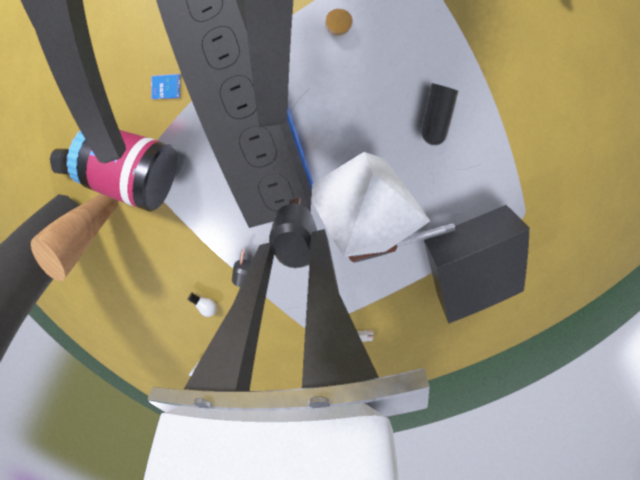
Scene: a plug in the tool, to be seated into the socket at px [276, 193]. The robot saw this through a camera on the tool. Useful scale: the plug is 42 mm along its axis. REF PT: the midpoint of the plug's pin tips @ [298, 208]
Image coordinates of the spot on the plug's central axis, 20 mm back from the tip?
[296, 226]

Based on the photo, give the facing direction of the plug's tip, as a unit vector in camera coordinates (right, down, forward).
[0.00, -0.55, 0.83]

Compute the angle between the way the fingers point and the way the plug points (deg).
0

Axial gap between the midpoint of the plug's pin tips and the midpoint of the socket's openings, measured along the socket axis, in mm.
20.5 mm

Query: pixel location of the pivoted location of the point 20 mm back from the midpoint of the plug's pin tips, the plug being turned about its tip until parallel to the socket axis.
[295, 226]

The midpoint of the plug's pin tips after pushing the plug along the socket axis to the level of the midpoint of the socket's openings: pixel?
[300, 193]

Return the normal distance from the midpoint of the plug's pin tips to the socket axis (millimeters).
16.7
